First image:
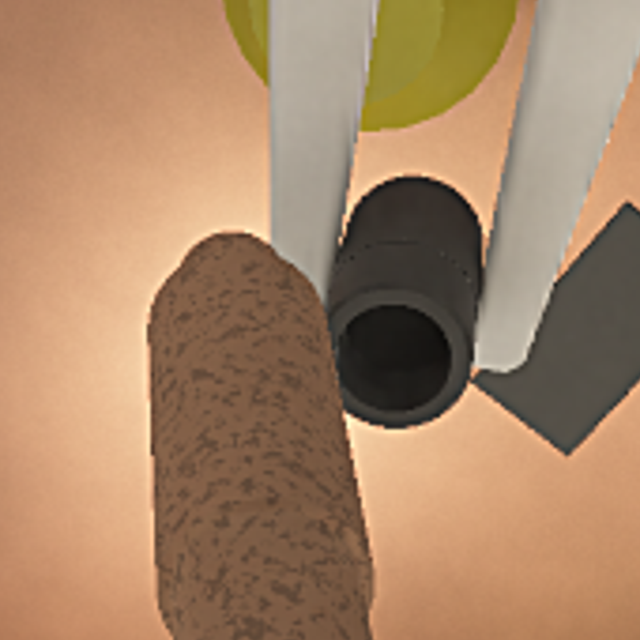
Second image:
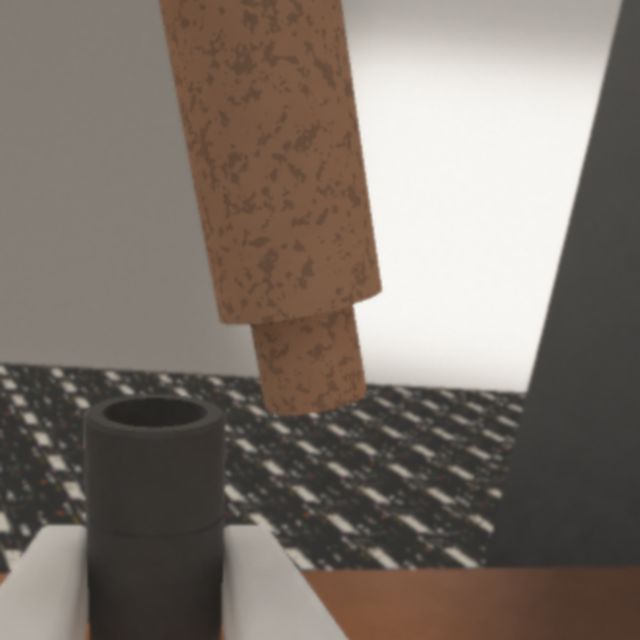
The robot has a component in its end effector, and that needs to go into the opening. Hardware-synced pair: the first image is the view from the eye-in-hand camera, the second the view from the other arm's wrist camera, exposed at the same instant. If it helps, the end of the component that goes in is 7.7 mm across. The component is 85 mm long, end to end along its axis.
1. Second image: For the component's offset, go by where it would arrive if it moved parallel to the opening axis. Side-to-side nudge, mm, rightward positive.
-12.6 mm
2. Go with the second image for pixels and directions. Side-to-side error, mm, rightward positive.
12.6 mm
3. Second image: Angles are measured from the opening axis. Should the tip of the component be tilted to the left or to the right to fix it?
The tip should be tilted to the left.
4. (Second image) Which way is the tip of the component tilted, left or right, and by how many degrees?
Right, 12.0 degrees
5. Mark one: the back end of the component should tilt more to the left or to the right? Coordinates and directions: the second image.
right
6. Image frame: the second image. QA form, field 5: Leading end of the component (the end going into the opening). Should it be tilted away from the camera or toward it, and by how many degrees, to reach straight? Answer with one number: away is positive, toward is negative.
2.8°
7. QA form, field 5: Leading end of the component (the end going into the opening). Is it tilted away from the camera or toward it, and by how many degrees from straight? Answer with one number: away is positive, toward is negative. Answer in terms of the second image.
-2.8°
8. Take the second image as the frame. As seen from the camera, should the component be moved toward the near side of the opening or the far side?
far
